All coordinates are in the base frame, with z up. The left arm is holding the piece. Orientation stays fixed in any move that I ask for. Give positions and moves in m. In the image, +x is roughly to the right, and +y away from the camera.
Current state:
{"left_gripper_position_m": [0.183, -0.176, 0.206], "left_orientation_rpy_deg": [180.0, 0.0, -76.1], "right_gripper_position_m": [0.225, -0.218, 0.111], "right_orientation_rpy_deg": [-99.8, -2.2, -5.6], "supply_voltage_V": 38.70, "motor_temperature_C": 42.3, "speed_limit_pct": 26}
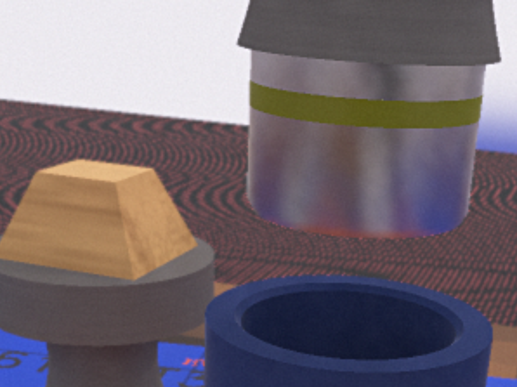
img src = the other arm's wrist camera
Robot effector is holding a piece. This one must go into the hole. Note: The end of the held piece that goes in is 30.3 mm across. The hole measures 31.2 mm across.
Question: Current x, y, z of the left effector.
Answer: [0.183, -0.176, 0.206]
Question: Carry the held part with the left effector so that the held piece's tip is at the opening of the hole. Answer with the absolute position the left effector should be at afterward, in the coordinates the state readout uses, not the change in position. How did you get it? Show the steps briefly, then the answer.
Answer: Now at [0.183, -0.176, 0.206]
Move by [0.000, 0.000, -0.015]
x: 0.183 + 0.000 = 0.183
y: -0.176 + 0.000 = -0.176
z: 0.206 - 0.015 = 0.191
So: [0.183, -0.176, 0.191]
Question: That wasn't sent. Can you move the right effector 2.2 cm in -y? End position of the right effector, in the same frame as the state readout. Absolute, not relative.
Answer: [0.225, -0.240, 0.111]
